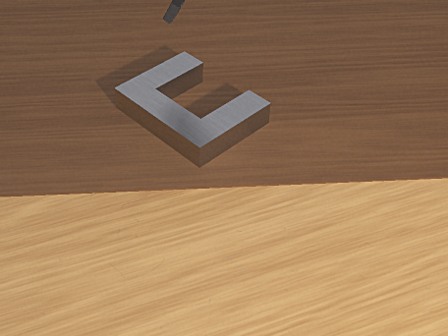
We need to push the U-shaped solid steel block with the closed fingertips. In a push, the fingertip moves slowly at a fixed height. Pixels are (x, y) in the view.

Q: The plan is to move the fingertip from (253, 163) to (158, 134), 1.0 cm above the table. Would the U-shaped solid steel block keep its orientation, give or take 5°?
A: No

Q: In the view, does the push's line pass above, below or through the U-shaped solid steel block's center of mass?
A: Below it

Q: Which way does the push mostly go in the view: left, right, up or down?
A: left
